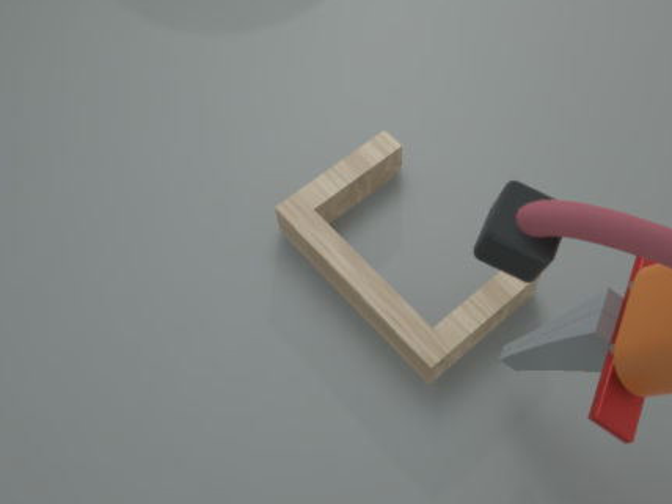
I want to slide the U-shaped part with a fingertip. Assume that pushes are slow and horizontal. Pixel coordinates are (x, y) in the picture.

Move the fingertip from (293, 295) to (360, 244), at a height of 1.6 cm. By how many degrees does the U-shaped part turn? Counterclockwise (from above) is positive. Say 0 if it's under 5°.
-10
